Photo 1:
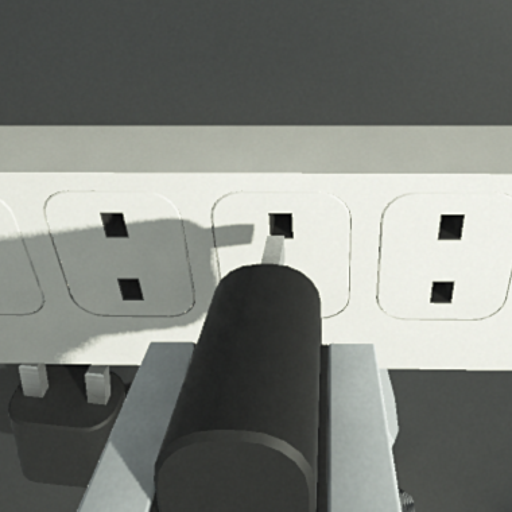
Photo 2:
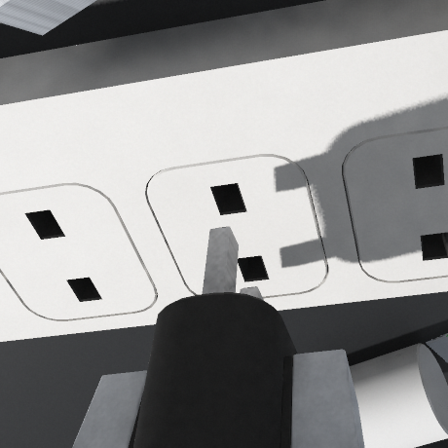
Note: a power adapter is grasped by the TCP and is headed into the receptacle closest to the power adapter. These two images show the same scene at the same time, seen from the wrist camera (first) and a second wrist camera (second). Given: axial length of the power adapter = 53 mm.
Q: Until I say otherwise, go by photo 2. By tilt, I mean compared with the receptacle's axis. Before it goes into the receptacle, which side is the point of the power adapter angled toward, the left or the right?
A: It's angled toward the left.
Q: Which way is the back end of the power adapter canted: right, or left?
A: It's canted right.
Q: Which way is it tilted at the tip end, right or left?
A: left
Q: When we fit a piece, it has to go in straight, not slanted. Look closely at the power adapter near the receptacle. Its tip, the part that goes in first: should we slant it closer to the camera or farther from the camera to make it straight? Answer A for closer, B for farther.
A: B
